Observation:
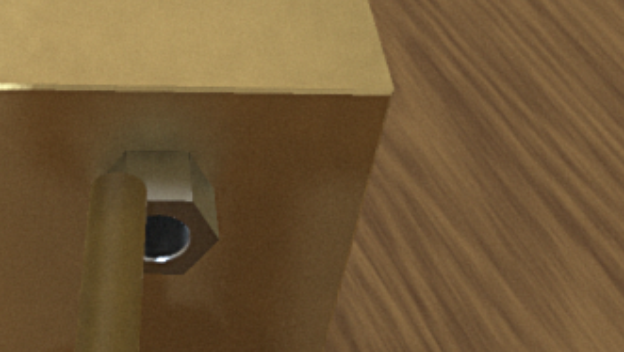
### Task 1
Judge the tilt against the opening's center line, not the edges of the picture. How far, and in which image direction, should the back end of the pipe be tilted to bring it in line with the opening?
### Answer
4° to the right
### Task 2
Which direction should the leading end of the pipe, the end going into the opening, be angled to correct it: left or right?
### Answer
left
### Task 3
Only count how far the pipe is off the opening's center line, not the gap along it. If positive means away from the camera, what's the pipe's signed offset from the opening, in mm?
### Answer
-20.1 mm
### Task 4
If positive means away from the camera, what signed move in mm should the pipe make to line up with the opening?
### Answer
+20.1 mm
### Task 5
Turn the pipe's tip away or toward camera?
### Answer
away
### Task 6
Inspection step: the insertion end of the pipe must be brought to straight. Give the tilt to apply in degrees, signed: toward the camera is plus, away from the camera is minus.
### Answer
-4°
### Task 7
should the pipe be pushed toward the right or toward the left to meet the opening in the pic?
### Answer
toward the right
